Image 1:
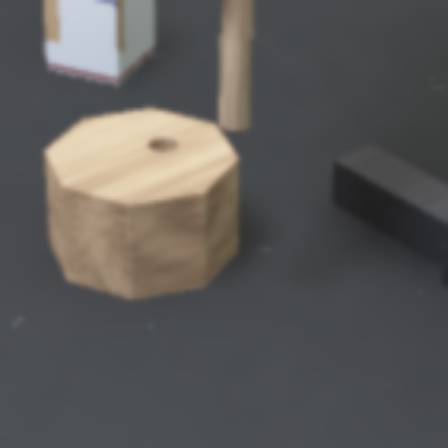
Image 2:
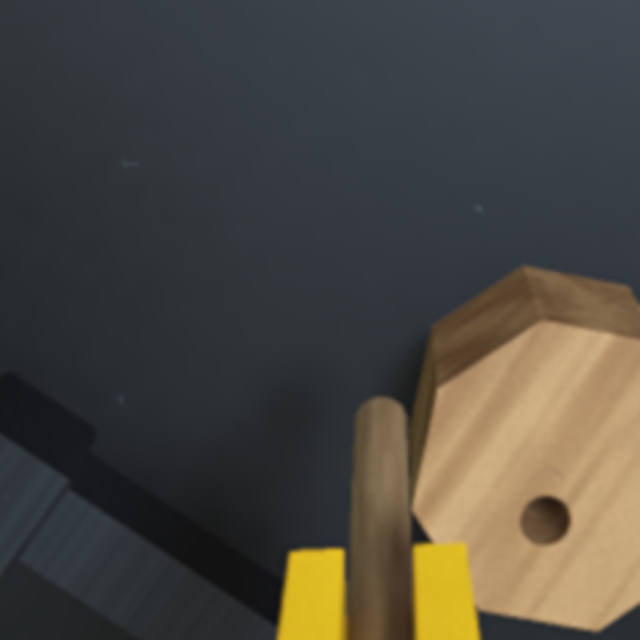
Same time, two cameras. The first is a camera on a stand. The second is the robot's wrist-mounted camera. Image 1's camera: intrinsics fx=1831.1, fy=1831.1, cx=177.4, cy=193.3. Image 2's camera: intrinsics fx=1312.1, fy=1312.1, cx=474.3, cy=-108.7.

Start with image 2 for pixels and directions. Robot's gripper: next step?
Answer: Swing the grasped part's back end 6° closer to the camera, pivoting on its tip. Move the grasped part 21.0 mm right and 28.1 mm farther from the camera. Then push it straight in.

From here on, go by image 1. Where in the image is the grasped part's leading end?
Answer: (234, 124)

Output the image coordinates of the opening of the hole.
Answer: (162, 143)

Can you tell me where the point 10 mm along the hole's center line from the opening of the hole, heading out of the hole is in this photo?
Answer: (162, 108)

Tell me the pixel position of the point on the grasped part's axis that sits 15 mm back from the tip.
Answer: (235, 63)

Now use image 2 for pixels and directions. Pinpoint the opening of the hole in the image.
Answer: (545, 521)

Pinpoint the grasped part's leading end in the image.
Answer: (380, 421)

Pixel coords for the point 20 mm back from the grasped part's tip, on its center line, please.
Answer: (380, 511)

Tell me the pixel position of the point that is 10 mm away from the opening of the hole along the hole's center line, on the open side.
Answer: (554, 556)

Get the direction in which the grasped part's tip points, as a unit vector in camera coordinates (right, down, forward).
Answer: [-0.07, -0.12, 0.99]

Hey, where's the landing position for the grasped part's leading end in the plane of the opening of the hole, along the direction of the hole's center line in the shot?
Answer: (381, 358)

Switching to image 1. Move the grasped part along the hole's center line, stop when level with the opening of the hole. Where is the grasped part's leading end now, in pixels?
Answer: (233, 207)
